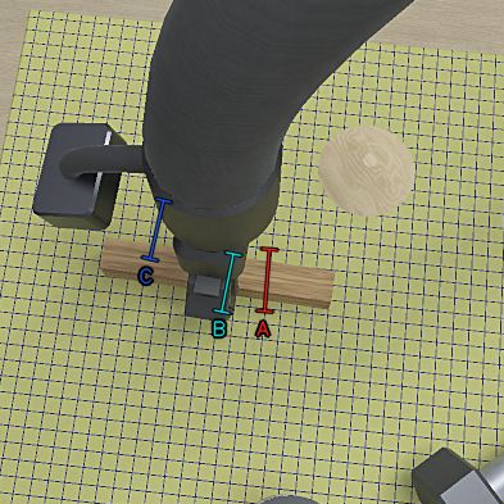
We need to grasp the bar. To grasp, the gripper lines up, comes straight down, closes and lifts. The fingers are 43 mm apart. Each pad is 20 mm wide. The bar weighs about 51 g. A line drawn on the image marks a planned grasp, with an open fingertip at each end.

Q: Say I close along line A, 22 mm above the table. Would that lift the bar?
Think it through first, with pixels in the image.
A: Open fingertips: [264, 311] and [269, 249]
Way in: clear.
The fingers overlap it by 3 mm from their tips.
Width at the pads: 22 mm
Once gripped, the pads press on it head-on.
Weight: about 51 g
Center of mass: [218, 273], 34 mm horizontally from the middle of where it's gripped
The pads can hold that.
Answer: Yes.
